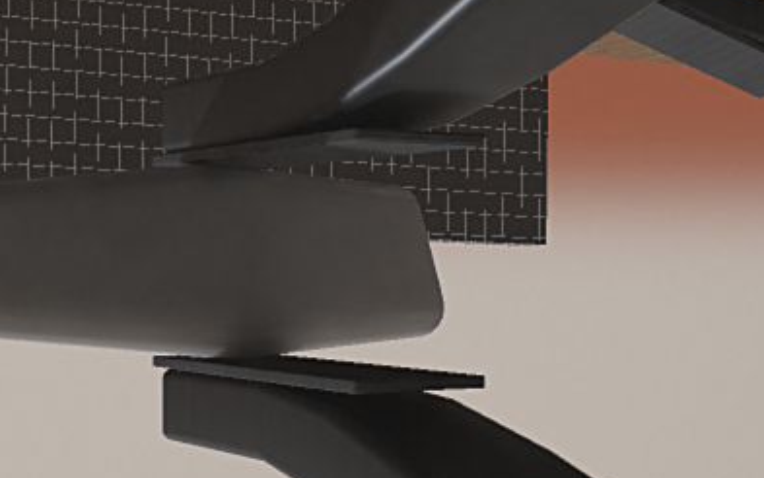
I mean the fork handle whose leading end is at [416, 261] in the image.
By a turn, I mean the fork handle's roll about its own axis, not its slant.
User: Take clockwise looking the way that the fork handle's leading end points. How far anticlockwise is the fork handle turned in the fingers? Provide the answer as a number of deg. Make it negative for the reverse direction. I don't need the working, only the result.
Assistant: 15
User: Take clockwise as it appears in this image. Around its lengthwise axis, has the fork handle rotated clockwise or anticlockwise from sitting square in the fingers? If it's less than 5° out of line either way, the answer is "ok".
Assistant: anticlockwise
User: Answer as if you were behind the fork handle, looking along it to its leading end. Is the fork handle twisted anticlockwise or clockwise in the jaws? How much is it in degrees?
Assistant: anticlockwise, 15°
